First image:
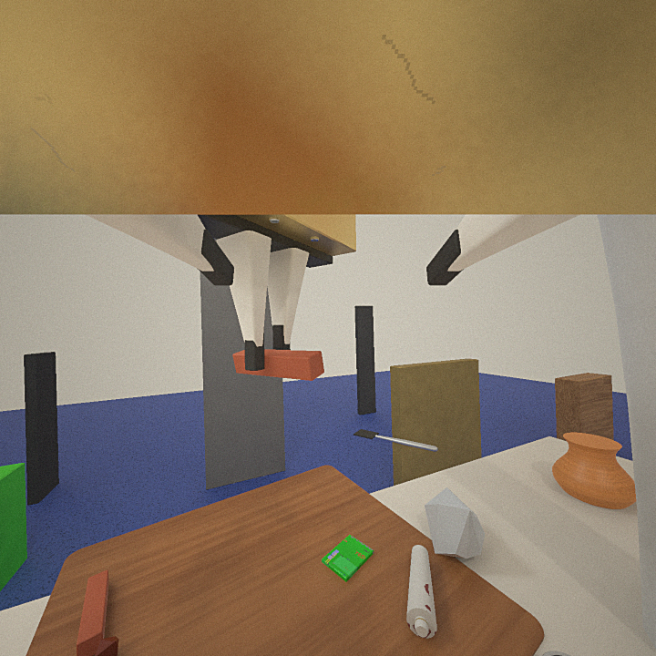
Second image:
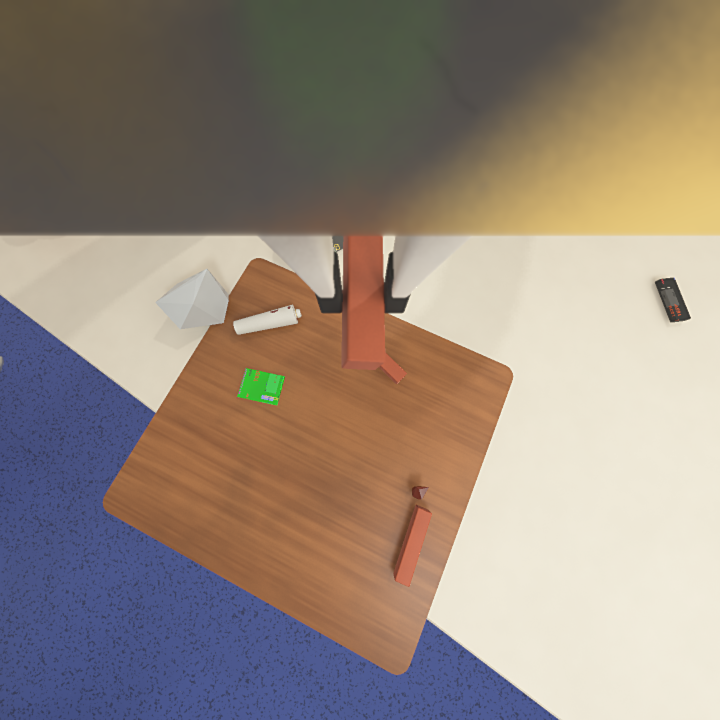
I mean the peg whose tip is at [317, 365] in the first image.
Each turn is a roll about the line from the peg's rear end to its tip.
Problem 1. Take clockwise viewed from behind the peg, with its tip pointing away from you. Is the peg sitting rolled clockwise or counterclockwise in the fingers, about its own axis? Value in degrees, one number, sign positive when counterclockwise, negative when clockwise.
-12

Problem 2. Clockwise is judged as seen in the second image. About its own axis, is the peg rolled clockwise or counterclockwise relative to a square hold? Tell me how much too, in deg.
Clockwise, 12°

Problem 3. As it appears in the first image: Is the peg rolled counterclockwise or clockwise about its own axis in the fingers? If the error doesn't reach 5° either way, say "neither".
Counterclockwise

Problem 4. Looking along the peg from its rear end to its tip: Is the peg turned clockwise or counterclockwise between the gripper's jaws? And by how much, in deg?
Clockwise, 12°
